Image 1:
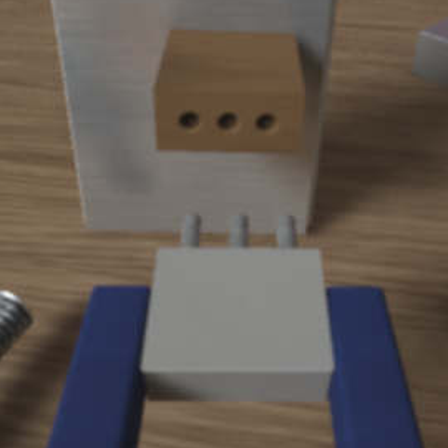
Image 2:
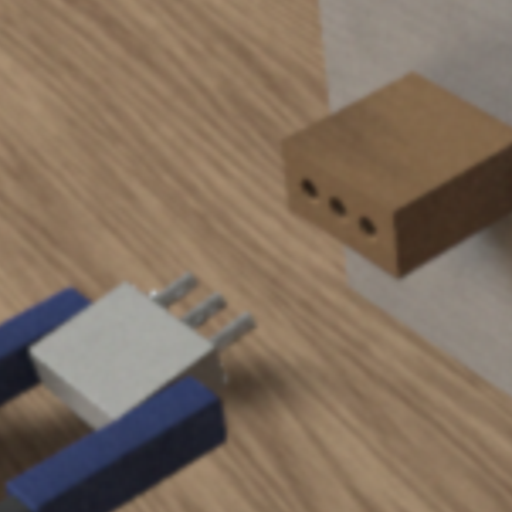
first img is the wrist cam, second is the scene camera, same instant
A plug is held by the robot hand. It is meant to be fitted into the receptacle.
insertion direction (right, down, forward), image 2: [0.71, -0.39, 0.59]
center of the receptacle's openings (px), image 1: [228, 123]
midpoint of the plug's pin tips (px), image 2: [221, 299]

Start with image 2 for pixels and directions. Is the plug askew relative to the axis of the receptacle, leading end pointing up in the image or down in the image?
up
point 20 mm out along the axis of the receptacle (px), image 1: [226, 181]
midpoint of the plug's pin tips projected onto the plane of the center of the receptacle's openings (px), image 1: [240, 133]
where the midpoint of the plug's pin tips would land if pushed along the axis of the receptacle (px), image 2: [348, 227]

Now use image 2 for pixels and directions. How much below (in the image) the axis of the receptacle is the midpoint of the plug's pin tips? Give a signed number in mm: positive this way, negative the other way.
3.5

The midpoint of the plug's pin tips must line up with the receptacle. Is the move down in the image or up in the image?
up
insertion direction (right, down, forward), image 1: [-0.01, -0.54, 0.84]

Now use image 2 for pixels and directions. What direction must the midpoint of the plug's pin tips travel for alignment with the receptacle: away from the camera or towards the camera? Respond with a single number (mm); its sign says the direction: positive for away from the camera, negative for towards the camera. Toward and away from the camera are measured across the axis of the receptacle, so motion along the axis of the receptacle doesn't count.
0.1
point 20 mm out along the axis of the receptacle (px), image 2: [247, 260]
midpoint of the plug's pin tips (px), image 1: [239, 219]
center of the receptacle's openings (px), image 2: [338, 209]
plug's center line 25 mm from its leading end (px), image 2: [101, 386]

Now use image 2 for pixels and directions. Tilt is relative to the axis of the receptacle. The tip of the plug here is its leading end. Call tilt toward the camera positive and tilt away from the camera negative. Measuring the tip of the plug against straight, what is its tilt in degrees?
+5°
